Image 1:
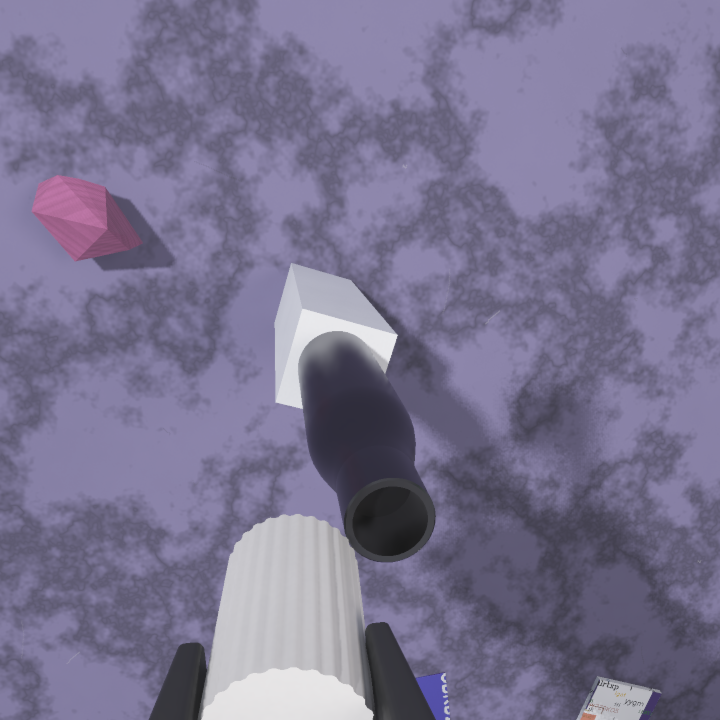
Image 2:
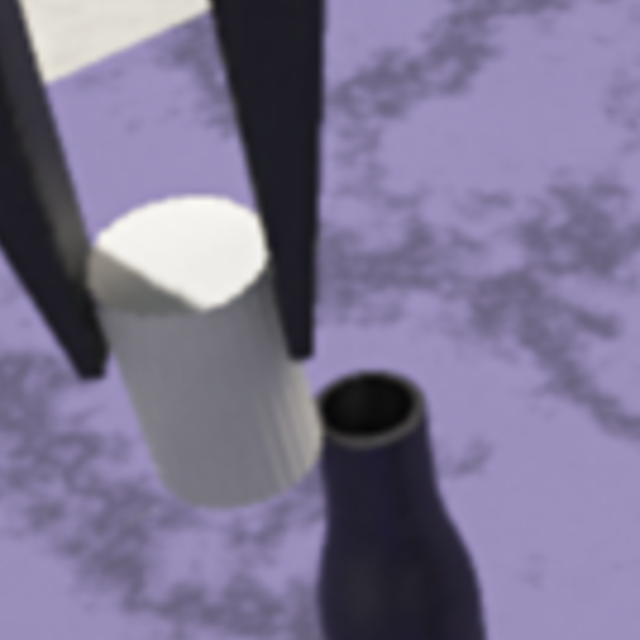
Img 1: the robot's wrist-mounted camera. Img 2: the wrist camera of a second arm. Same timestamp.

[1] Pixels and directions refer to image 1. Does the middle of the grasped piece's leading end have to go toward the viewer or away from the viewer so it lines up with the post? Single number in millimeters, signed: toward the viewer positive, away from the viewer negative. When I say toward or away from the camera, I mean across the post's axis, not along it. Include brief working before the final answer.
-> Image 1: leading end at [293, 571], post at [390, 521]
Image 2: leading end at [238, 449], post at [367, 406]
Let g be the gap along the axis, d the offset away from image 1's camera, and s the offset to the right in image 1
s ≈ -15.7 mm
In image 1 it looks 2.0 mm out along the axis: 0.49 g + 0.86 d + 0.13 s = 2.0
In image 2 it looks -2.8 mm out along the axis: 0.75 g - 0.67 d + 0.03 s = -2.8
Solving: g = 0.7 mm, d = 4.3 mm
Answer: 4.3
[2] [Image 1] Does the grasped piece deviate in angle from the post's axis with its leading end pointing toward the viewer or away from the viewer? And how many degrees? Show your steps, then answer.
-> Leading end at [293, 571]
20 mm back along its center line: [289, 669]
If it were straight, that would be at [297, 662]
The difference has a component of 5.3 px away from the viewer
At about 7.02 px/mm, that's 5.3 / 7.02 = 0.8 mm
Its rear end leans asin(0.8 / 20) = 2° that way, so its leading end points toward the viewer
Answer: 2° toward
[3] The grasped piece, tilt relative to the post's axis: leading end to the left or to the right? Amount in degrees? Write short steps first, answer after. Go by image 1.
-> Leading end at [293, 571]
20 mm back along its center line: [289, 669]
If it were straight, that would be at [297, 662]
The difference has a component of 9.8 px to the left
At about 8.36 px/mm, that's 9.8 / 8.36 = 1.2 mm
Its rear end leans asin(1.2 / 20) = 3° that way, so its leading end points to the right
Answer: 3° right
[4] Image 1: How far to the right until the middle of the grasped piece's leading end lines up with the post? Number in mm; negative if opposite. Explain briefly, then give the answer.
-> Leading end at [293, 571], post at [390, 521]
Gap along the axis ≈ 0.8 mm
Pushed straight on, it lands at [292, 568]
Its miss has a component of 104.6 px to the left
Scale that way ≈ 6.64 px/mm
Offset = 104.6 / 6.64 = 15.8 mm
Answer: 15.8
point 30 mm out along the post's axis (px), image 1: [437, 655]
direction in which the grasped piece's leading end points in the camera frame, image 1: [-0.07, -0.29, 0.95]
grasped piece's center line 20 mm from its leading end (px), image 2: [199, 327]
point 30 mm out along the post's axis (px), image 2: [334, 209]
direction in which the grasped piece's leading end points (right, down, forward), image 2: [0.02, 0.69, 0.73]
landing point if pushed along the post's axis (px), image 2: [239, 454]
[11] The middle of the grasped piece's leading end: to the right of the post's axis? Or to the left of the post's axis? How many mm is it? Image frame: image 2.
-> 15.7 mm left
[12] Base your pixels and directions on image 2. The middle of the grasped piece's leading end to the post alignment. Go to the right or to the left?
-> right
